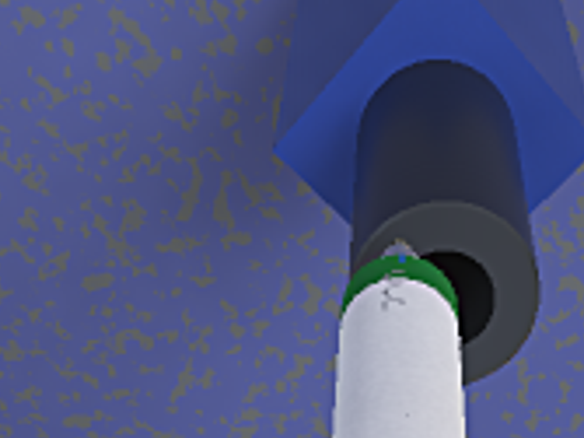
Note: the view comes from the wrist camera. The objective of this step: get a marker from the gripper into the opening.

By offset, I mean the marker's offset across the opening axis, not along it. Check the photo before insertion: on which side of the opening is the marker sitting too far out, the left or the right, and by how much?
The left, 5.0 mm
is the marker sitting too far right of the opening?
no
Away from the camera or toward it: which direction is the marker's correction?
Away from the camera.
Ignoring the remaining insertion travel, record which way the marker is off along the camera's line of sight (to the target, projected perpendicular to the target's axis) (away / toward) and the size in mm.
Toward, 10.2 mm
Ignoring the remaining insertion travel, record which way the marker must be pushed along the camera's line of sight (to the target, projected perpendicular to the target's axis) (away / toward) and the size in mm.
Away, 10.2 mm
